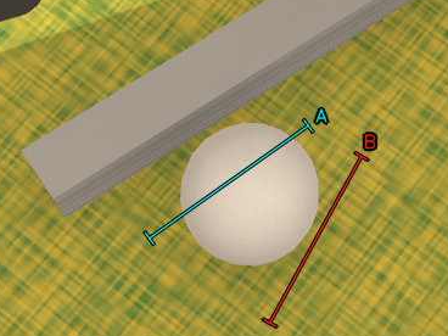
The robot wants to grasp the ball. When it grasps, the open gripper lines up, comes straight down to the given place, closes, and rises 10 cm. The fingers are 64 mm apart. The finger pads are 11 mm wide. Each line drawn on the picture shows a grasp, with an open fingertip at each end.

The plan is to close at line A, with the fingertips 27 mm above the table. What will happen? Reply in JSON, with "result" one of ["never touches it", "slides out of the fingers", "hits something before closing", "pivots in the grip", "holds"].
{"result": "holds"}
